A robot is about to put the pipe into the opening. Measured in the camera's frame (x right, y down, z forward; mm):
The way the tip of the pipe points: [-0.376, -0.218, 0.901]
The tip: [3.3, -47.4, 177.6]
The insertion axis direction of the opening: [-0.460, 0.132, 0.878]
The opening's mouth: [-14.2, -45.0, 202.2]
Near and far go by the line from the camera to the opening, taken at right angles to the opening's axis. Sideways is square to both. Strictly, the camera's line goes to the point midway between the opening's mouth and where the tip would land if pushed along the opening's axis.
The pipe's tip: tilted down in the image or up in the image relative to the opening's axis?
up

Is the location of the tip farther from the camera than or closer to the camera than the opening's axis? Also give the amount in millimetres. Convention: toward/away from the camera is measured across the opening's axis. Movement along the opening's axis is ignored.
2.2 mm farther

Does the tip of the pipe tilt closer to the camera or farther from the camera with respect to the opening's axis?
farther

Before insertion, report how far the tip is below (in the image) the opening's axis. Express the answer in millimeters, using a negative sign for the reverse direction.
3.7
